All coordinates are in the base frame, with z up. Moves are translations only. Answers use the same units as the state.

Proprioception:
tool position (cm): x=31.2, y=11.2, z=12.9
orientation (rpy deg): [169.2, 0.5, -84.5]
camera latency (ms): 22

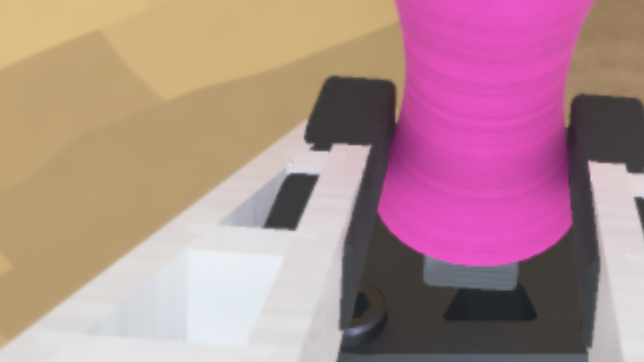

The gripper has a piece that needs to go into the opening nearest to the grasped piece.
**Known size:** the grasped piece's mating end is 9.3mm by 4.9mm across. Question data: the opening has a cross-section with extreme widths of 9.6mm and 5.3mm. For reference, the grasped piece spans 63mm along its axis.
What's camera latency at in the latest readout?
22 ms
